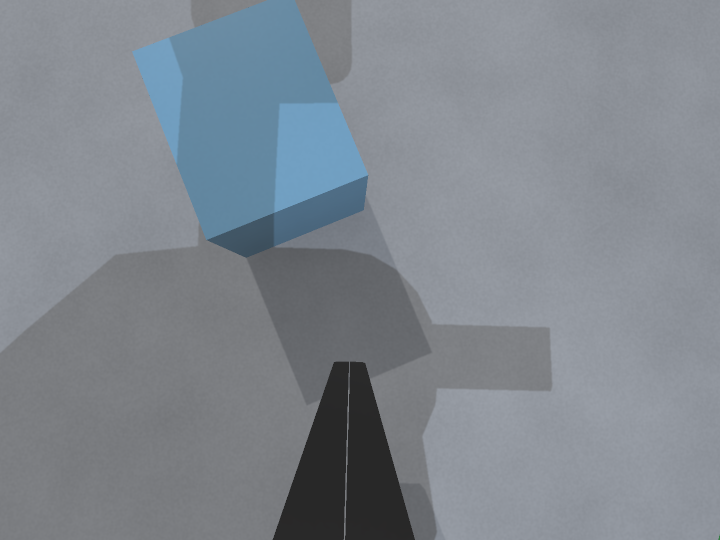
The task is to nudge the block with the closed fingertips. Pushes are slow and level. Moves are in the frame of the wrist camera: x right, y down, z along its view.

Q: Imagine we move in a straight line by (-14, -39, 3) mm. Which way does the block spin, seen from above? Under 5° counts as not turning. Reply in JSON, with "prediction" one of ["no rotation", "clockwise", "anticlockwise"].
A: {"prediction": "no rotation"}

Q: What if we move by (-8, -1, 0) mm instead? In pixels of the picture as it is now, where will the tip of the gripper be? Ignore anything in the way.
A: (307, 362)
